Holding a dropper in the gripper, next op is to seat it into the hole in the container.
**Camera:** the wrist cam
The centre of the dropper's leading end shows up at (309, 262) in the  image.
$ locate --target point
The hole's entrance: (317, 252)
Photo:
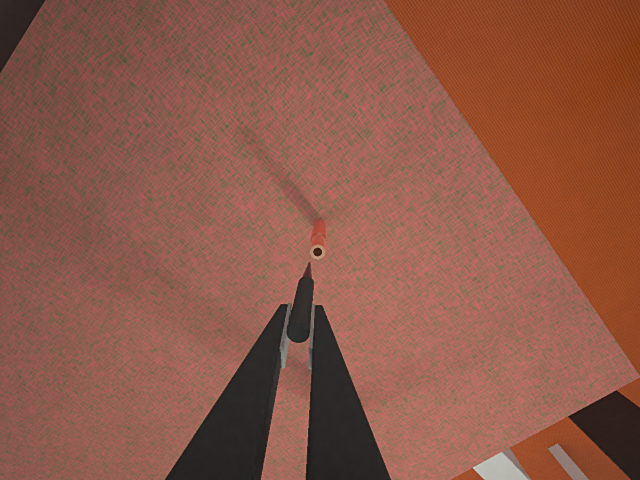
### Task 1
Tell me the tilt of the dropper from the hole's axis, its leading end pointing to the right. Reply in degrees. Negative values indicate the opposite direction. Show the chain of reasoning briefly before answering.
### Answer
Leading end at (309, 262)
50 mm back along its center line: (305, 288)
If it were straight, that would be at (305, 288)
The difference has a component of 0.0 px to the left
At about 1.58 px/mm, that's 0.0 / 1.58 = 0.0 mm
Its back end leans asin(0.0 / 50) = 0° that way
Answer: 0

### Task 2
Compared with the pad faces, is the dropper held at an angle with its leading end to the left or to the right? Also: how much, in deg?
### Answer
0°

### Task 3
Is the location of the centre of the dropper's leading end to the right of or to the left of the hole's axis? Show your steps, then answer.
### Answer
Leading end at (309, 262), hole at (317, 252)
Gap along the axis ≈ 42.2 mm
Pushed straight in, it lands at (311, 247)
Its miss has a component of 6.1 px to the left
Scale that way ≈ 1.02 px/mm
Offset = 6.1 / 1.02 = 6.0 mm
Answer: Left

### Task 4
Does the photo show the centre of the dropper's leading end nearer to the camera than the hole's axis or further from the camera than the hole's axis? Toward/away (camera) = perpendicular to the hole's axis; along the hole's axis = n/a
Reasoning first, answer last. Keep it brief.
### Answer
Leading end at (309, 262), hole at (317, 252)
Gap along the axis ≈ 42.2 mm
Pushed straight in, it lands at (311, 247)
Its miss has a component of 3.5 px nearer to the camera
Scale that way ≈ 0.97 px/mm
Offset = 3.5 / 0.97 = 3.6 mm
Answer: Nearer

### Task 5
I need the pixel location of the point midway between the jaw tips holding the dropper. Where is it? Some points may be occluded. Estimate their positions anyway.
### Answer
(301, 312)

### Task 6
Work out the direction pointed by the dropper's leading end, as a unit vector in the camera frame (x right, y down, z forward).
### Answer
[0.01, -0.29, 0.96]

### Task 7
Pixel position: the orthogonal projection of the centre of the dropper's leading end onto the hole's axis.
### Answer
(316, 267)
